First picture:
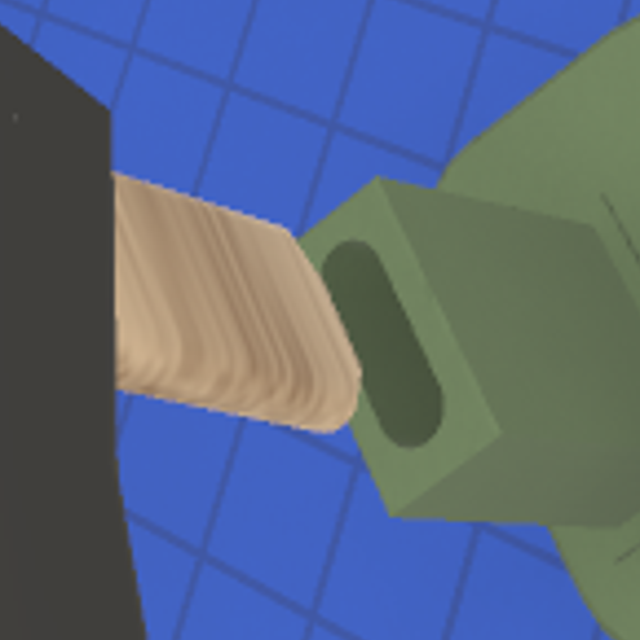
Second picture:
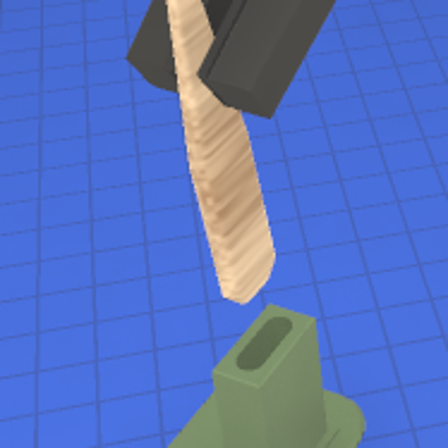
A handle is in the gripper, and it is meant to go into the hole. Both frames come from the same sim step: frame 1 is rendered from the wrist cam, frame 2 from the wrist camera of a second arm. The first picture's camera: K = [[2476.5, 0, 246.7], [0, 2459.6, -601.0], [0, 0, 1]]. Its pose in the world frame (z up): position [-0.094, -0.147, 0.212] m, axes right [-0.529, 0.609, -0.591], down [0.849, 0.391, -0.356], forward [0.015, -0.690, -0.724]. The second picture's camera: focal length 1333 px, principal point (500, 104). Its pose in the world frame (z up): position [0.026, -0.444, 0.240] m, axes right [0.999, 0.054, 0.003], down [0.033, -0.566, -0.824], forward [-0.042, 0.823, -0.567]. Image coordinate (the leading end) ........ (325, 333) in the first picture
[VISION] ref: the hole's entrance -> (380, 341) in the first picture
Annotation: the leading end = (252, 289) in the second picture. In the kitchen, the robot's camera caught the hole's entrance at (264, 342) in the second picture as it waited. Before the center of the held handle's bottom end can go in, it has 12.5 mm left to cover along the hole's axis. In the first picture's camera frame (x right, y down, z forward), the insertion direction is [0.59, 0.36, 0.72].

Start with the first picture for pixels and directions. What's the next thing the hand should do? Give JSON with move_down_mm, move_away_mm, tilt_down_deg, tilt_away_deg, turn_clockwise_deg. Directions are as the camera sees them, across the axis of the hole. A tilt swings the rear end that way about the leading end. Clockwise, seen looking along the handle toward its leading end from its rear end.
{"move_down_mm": 0.0, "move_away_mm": 3.5, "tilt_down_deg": 3, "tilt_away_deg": 4, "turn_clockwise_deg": -1}
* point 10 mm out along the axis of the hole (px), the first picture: (306, 331)
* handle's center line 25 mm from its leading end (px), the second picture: (229, 192)
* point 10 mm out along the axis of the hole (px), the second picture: (259, 308)
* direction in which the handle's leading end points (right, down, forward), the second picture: [0.08, 0.84, 0.54]
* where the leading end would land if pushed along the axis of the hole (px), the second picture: (258, 332)
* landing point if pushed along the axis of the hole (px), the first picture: (417, 346)

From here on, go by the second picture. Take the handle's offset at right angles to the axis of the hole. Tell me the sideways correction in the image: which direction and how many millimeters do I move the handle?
Right, 1 mm

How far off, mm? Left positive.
1 mm
